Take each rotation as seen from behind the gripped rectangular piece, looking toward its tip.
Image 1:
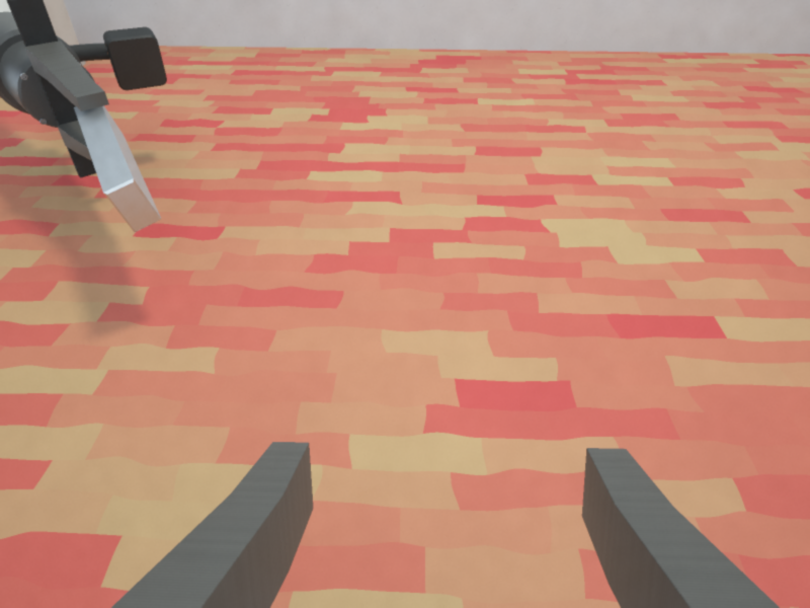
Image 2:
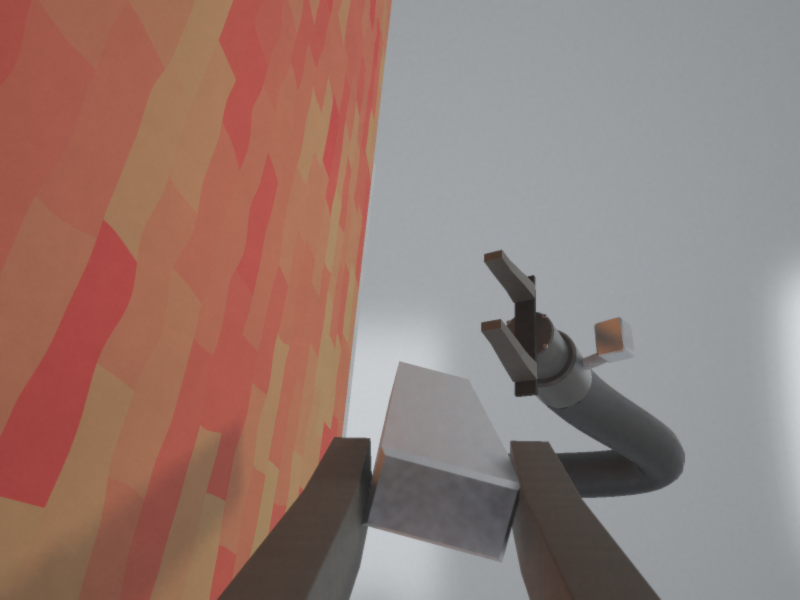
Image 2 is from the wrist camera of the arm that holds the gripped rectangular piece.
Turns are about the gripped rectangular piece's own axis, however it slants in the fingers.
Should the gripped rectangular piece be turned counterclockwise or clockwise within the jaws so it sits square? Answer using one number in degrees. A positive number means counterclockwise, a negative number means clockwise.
15
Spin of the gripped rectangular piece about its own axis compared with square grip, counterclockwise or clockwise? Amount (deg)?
Clockwise, 15 degrees
